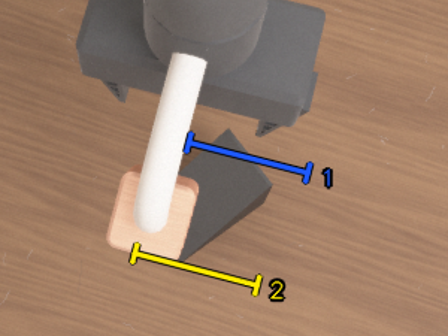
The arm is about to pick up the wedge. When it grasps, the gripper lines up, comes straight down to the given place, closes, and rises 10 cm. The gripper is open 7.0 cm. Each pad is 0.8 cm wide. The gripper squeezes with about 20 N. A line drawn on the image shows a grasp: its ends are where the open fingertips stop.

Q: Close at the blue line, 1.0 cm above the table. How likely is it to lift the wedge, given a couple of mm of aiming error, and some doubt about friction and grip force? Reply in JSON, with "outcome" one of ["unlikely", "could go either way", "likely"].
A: {"outcome": "unlikely"}
